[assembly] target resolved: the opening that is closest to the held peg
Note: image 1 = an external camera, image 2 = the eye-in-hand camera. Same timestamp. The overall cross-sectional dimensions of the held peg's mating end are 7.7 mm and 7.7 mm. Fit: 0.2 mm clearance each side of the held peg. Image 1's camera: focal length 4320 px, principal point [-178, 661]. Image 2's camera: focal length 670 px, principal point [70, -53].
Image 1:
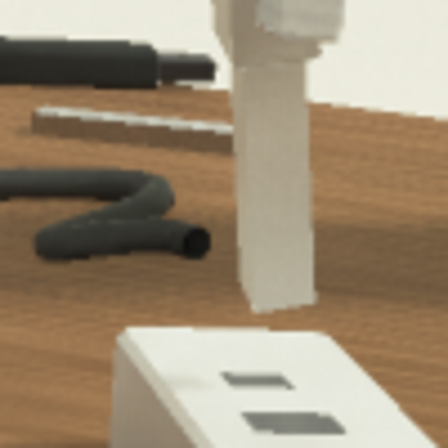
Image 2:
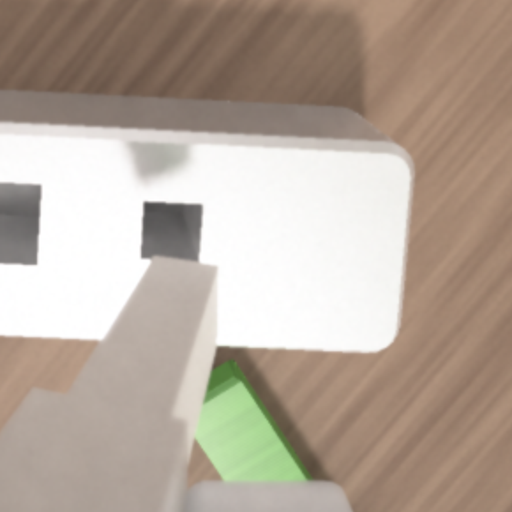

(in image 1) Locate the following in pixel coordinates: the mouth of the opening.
[256, 380]

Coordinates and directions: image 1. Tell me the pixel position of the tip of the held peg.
[277, 292]

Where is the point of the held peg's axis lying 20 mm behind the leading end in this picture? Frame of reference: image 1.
[271, 152]

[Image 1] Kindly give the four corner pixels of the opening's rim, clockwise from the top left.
[218, 372], [282, 374], [295, 388], [230, 387]

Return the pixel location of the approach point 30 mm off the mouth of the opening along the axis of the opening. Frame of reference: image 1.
[275, 142]

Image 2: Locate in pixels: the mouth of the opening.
[171, 231]

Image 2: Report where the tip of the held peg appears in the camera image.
[185, 294]

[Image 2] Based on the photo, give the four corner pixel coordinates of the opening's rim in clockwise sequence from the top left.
[142, 200], [204, 203], [200, 262], [138, 259]

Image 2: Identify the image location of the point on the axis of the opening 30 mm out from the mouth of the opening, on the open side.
[224, 402]

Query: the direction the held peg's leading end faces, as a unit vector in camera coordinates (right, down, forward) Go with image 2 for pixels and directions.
[0.31, 0.12, 0.94]

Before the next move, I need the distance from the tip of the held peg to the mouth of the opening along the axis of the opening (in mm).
11.3

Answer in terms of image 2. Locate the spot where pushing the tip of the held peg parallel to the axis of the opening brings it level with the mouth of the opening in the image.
[170, 244]

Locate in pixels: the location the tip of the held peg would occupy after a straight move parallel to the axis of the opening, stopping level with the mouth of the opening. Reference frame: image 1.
[270, 381]

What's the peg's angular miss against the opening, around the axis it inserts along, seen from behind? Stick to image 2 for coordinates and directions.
3.0 degrees counterclockwise

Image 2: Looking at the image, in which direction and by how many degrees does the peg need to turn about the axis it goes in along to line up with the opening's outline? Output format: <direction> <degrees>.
clockwise 3.0

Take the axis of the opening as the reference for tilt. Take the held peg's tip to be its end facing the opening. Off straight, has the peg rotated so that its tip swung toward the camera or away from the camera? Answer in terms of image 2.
Away from the camera

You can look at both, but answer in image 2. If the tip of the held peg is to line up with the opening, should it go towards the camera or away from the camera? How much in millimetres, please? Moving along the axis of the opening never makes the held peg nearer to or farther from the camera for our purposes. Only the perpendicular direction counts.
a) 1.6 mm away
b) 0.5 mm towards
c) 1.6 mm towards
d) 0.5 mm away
c

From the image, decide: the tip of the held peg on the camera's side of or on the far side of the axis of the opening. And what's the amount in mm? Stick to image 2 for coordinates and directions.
1.6 mm to the far side
